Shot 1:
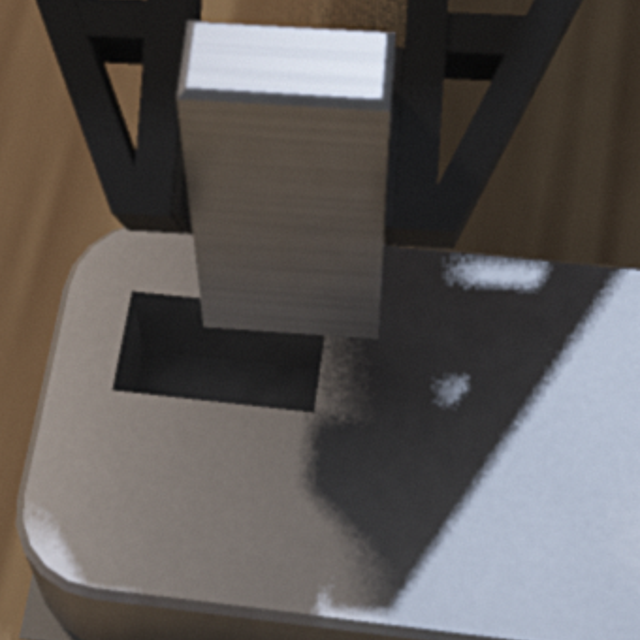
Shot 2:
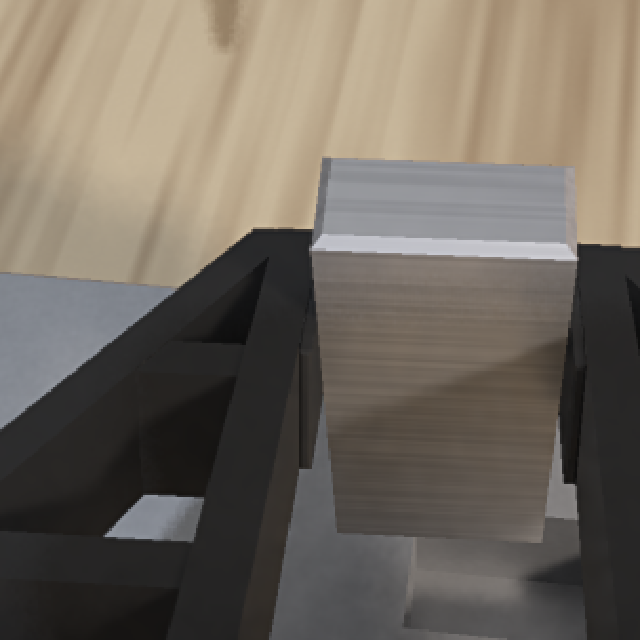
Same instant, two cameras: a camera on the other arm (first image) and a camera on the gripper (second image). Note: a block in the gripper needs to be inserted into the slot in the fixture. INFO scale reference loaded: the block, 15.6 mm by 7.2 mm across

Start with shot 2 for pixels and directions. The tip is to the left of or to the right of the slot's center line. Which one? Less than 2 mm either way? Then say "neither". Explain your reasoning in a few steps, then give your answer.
Tip at [440, 498], slot at [526, 575]
Gap along the axis ≈ 11.6 mm
Pushed straight in, it lands at [437, 565]
Its miss has a component of 89.1 px to the left
Scale that way ≈ 12.01 px/mm
Offset = 89.1 / 12.01 = 7.4 mm
So: left
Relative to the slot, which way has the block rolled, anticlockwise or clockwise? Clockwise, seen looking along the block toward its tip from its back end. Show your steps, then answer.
Across its tip, its midline runs from [349, 494] to [532, 503]
Matched to the slot, that would run from [350, 490] to [532, 507]
So it's rolled about 3° anticlockwise
So: anticlockwise
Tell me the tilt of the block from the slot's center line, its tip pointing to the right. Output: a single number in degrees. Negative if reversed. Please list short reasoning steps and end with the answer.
Tip at [440, 498]
30 mm back along its center line: [444, 268]
If it were straight, that would be at [451, 269]
The difference has a component of 6.6 px to the left
At about 15.82 px/mm, that's 6.6 / 15.82 = 0.4 mm
Its back end leans asin(0.4 / 30) = 1° that way, so its tip points to the right
So: +1
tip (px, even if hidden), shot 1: [293, 301]
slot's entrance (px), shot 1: [221, 350]
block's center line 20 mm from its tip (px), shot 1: [290, 182]
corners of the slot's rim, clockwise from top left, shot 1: [131, 290], [328, 311], [314, 412], [111, 390]
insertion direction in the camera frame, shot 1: [0.06, 0.48, 0.87]
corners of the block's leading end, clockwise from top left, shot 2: [352, 460], [532, 469], [532, 538], [346, 529]
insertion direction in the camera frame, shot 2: [0.00, 0.69, 0.72]
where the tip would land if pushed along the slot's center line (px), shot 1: [297, 359]
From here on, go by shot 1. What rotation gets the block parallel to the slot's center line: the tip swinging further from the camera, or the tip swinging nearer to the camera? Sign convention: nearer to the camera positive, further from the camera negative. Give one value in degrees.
0
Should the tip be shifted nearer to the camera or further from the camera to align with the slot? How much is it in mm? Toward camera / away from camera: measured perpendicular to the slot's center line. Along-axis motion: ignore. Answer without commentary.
1.8 mm further
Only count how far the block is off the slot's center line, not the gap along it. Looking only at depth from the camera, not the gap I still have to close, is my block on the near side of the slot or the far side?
It's on the near side.
